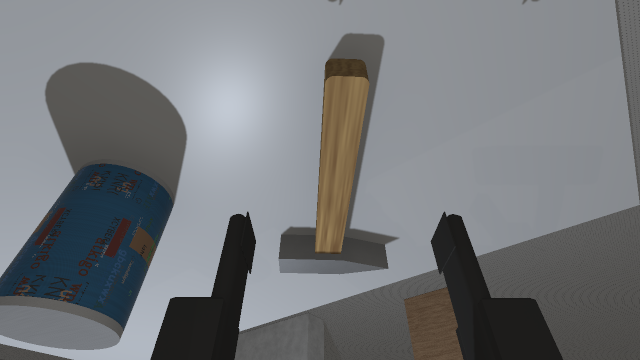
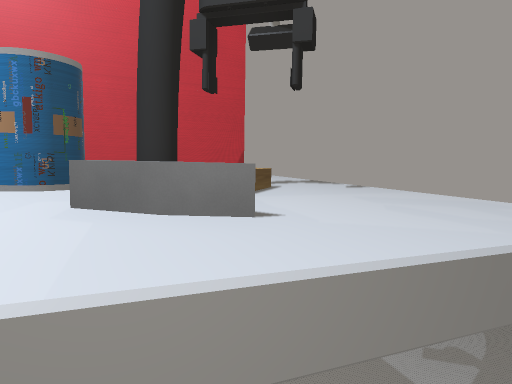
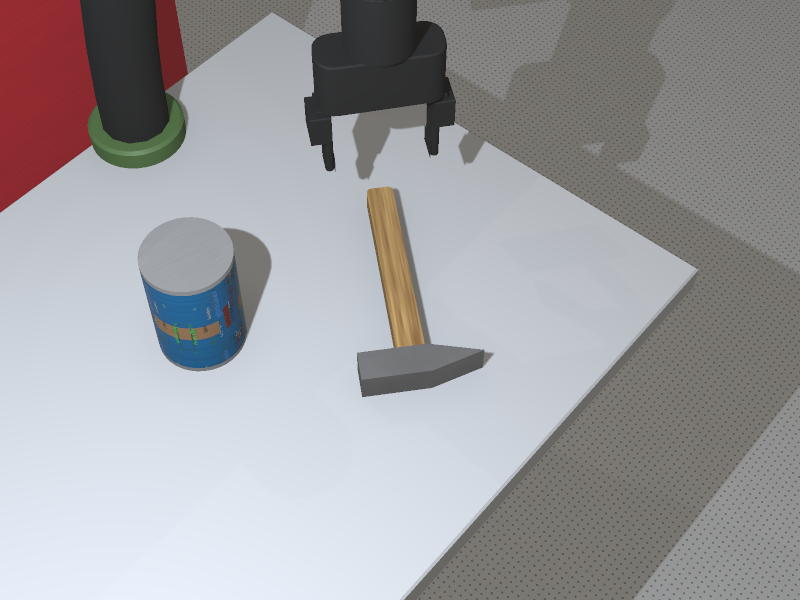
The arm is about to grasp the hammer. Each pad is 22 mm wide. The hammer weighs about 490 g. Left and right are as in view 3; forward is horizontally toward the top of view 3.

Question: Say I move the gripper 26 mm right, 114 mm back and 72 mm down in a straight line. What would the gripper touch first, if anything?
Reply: Nothing
